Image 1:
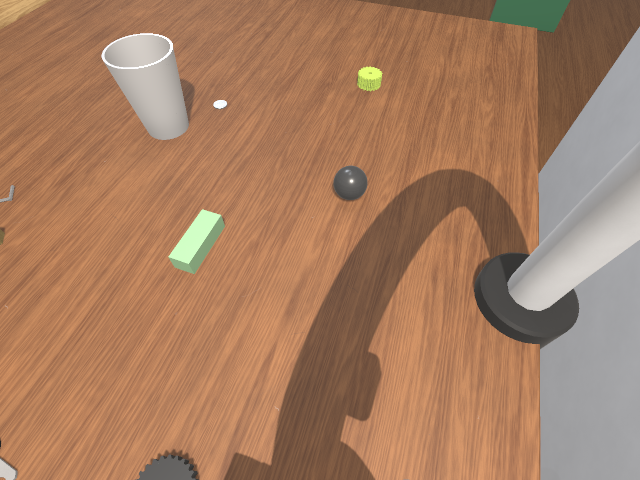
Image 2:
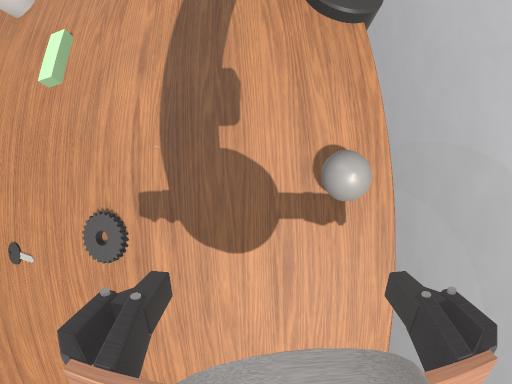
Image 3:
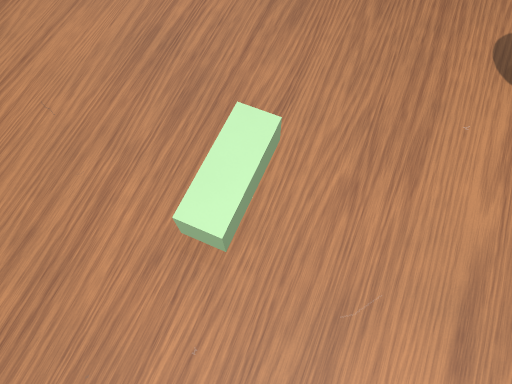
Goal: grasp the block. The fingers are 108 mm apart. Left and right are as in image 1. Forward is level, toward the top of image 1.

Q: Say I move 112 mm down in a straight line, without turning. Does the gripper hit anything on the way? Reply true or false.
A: true
